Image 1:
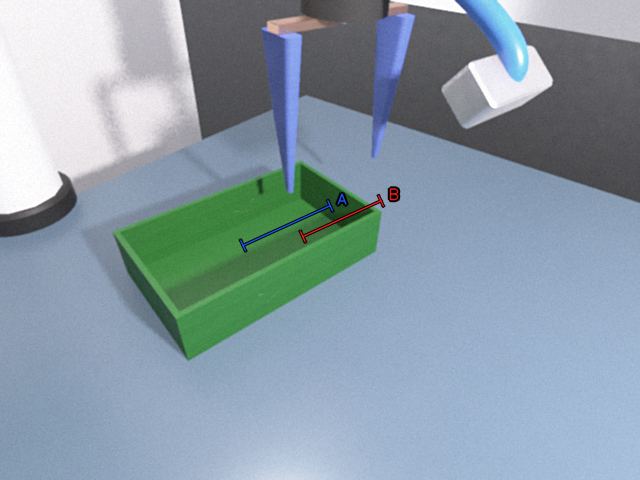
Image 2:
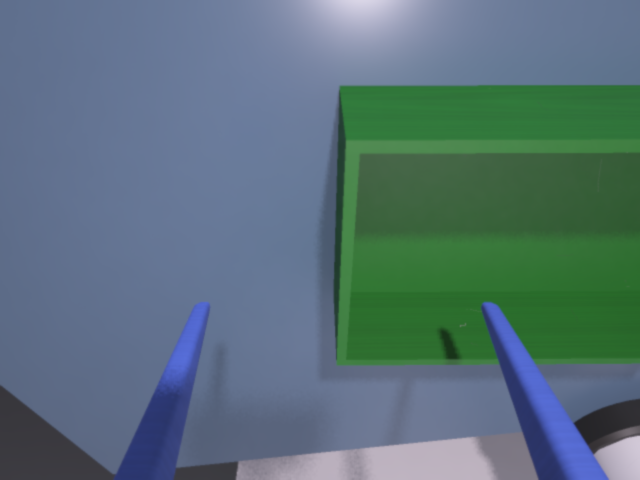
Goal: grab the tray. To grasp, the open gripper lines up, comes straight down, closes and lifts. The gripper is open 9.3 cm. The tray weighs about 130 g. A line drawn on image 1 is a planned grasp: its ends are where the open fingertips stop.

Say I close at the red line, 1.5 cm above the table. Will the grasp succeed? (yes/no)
yes
